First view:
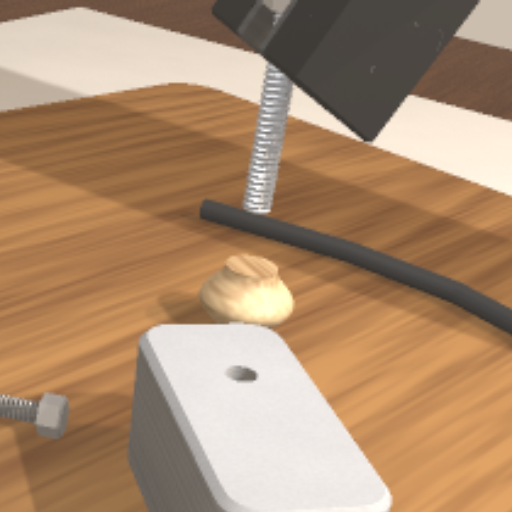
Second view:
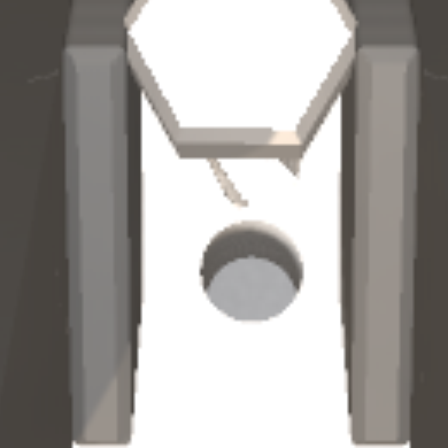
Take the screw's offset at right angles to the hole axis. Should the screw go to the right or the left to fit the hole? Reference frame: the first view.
It should go to the right.

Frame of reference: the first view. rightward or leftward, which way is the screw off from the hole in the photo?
leftward

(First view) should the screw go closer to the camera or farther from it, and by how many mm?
farther from the camera, 1.0 mm

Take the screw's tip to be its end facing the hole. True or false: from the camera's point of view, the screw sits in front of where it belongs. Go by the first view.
True
